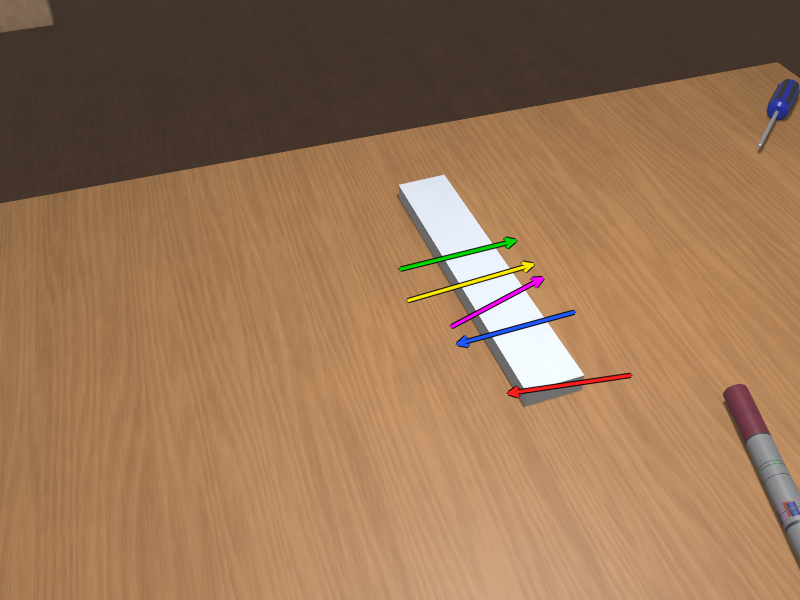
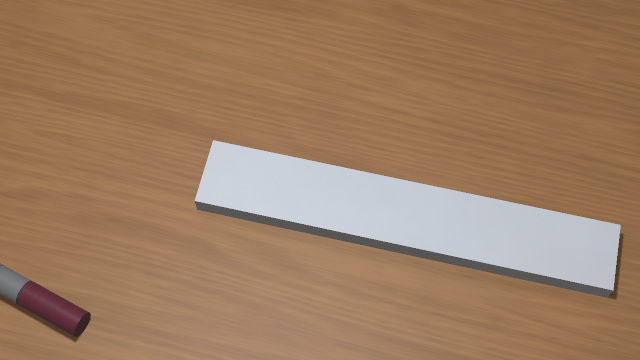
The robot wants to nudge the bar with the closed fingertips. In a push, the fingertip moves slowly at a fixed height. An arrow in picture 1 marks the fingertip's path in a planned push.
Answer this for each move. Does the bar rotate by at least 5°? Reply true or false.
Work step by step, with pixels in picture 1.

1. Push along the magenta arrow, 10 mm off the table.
Center of mass: [479, 274]
Path: [452, 326] to [541, 278]
Looking along the push, its line passes 35 mm right of the center of mass.
Pushing on the right turns it counterclockwise.
Answer: true
